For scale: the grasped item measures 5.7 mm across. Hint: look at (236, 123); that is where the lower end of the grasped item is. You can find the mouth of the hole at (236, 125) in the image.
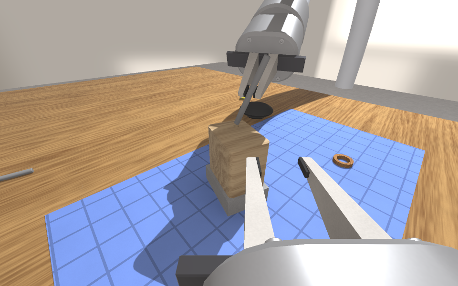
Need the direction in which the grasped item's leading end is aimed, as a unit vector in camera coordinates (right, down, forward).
[-0.35, 0.73, 0.59]

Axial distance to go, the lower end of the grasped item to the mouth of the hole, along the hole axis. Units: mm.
3 mm

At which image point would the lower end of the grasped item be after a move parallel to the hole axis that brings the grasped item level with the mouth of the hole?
(236, 126)

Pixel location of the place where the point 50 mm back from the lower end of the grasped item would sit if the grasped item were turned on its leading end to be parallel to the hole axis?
(238, 73)

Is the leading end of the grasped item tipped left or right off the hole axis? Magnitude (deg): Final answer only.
left, 19.2°

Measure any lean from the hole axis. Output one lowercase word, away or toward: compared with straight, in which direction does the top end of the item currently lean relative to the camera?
toward

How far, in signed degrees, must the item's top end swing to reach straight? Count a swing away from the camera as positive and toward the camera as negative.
+7.9°

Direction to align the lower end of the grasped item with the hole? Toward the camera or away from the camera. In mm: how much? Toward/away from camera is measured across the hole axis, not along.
Can't tell exactly from this view: somewhere between 2 mm toward and 9 mm away. A closer look or another angle would help.
